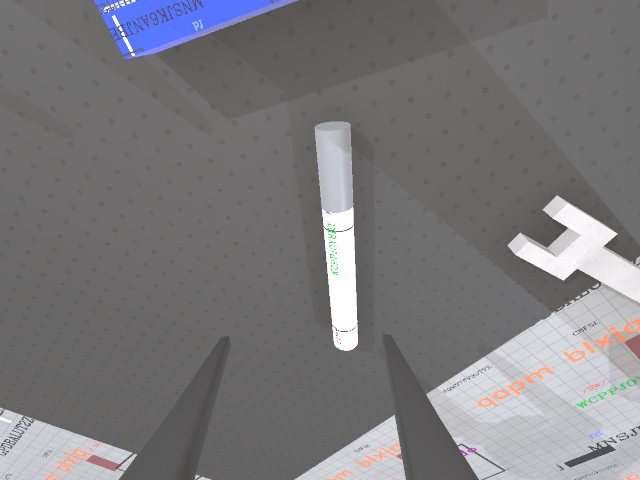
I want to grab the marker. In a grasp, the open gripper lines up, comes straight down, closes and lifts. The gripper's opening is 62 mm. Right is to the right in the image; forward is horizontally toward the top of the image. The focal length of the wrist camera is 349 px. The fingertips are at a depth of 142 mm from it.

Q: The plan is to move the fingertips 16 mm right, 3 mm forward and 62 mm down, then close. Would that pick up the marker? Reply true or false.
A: true
